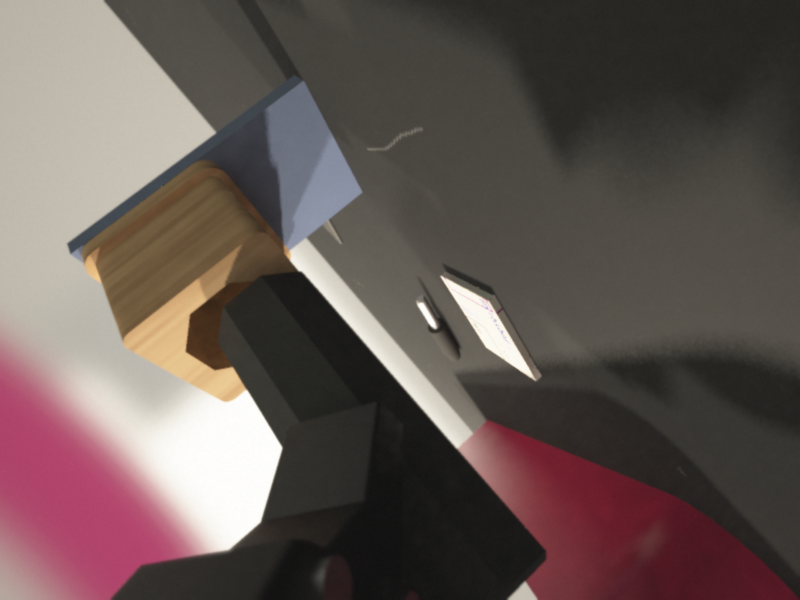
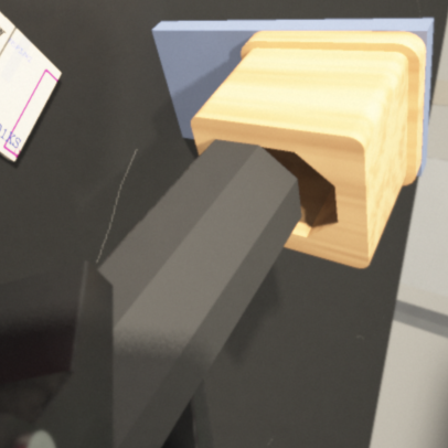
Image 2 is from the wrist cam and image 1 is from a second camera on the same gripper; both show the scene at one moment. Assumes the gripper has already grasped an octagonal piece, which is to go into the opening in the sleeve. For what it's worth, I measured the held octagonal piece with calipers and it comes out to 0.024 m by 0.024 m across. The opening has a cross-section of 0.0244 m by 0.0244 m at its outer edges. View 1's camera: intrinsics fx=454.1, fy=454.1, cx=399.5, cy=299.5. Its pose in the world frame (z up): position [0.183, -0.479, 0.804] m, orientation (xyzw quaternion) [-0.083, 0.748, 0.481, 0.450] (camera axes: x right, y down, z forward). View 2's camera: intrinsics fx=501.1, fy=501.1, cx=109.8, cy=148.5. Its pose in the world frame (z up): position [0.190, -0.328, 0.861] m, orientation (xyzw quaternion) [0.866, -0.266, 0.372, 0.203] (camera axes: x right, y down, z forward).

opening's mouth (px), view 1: [243, 326]
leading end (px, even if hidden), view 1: [270, 313]
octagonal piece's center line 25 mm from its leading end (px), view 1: [326, 389]
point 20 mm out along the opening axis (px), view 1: [280, 384]
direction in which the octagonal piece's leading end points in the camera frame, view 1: [-0.60, -0.60, 0.53]
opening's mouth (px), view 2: [277, 192]
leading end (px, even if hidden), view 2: [246, 185]
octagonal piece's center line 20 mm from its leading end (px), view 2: [201, 245]
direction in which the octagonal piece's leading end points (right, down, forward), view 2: [0.60, -0.55, 0.58]
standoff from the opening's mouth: 0.10 cm
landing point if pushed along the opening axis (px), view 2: [249, 182]
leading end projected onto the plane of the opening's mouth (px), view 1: [268, 311]

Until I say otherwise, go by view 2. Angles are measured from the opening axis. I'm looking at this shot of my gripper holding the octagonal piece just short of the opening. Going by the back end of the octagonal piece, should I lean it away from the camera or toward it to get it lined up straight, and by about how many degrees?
Away from the camera, 4°

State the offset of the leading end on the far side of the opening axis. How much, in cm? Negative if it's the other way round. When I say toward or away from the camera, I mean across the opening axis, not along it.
0.21

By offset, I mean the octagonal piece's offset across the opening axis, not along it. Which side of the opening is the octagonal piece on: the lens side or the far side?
the far side

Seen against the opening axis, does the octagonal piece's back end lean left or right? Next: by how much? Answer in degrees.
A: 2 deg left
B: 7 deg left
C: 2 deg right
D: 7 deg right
A

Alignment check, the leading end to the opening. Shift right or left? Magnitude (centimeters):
0.61 cm right

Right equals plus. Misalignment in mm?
-6.1 mm

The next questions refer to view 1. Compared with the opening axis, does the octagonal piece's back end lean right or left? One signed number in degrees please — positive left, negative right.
-1
